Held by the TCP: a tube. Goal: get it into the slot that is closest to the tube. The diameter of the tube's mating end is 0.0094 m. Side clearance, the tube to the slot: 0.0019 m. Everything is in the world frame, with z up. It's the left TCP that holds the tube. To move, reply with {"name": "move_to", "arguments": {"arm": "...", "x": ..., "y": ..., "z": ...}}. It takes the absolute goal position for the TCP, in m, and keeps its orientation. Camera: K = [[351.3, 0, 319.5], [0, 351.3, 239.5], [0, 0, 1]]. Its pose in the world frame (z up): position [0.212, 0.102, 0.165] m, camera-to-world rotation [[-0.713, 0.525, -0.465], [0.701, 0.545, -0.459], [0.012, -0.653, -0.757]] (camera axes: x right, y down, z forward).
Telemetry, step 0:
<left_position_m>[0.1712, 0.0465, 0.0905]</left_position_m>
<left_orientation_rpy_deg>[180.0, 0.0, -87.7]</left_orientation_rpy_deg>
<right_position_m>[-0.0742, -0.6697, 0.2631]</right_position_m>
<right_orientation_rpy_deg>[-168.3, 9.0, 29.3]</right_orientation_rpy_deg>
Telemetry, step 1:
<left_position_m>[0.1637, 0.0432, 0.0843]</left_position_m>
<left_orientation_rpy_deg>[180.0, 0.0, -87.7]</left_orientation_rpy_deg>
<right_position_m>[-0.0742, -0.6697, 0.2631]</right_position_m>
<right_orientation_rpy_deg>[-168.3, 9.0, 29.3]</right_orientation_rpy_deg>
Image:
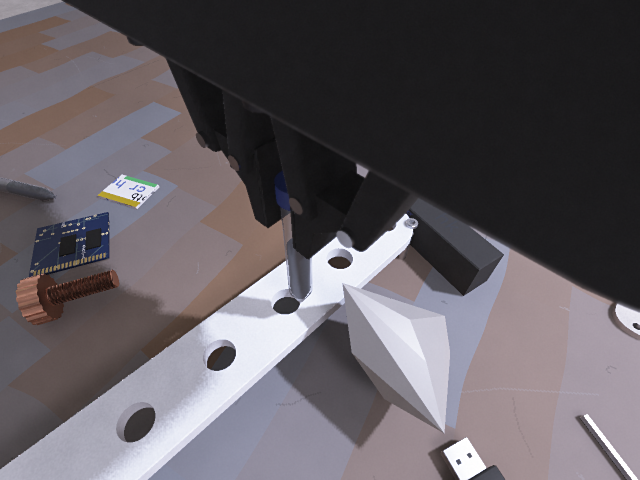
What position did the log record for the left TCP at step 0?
[0.1712, 0.0465, 0.0905]
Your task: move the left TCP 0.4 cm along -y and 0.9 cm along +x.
{"name": "move_to", "arguments": {"arm": "left", "x": 0.1727, "y": 0.0392, "z": 0.0843}}
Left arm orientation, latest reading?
[180.0, 0.0, -87.7]
